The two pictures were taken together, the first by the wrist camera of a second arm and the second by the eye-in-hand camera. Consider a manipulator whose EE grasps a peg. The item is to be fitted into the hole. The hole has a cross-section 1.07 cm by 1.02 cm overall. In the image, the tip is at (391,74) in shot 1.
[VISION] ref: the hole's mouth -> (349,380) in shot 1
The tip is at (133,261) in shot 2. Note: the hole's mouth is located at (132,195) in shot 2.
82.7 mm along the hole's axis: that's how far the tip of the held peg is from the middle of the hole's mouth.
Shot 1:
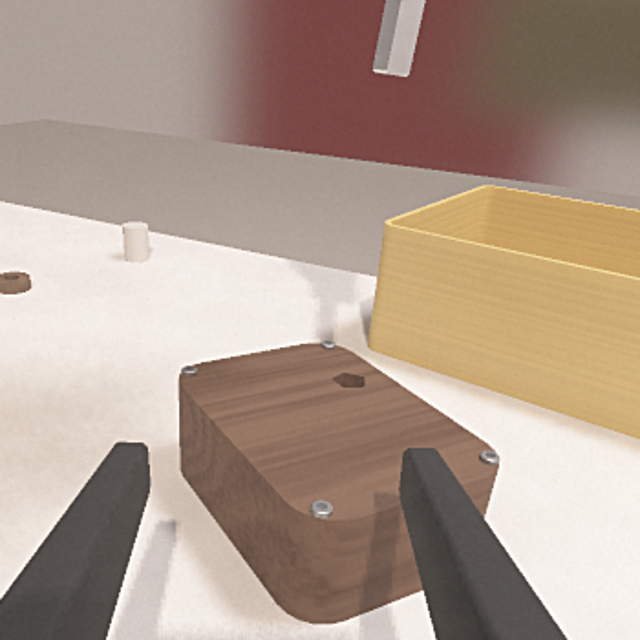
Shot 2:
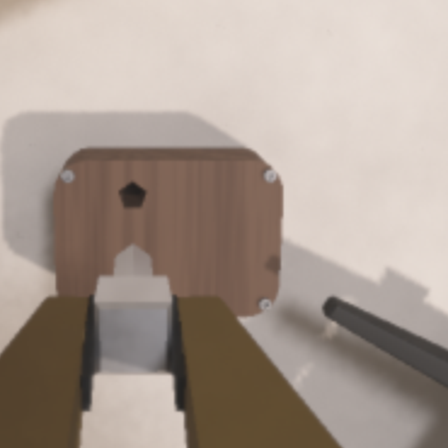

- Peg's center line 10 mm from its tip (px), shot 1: (401,26)
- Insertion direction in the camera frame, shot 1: [-0.04, 0.85, 0.53]
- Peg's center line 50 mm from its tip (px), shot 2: (133,309)
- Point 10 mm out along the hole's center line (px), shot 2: (132,201)
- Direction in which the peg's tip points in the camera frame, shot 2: [0.00, -0.03, 1.00]
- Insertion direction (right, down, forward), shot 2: [0.00, -0.14, 0.99]
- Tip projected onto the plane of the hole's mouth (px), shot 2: (132,193)
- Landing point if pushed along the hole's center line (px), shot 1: (351,380)
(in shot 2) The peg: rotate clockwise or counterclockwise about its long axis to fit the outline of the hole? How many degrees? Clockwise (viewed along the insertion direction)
0.0 degrees
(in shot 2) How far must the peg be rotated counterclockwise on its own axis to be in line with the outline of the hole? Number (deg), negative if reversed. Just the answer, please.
0.0
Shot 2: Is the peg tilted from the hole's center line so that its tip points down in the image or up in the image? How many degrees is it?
Down, 6.3 degrees
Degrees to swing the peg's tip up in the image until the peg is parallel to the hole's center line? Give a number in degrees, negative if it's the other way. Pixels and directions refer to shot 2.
+6.3
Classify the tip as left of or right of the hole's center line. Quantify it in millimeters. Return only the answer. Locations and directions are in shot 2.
0 mm
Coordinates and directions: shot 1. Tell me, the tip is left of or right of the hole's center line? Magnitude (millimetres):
Right, 1 mm
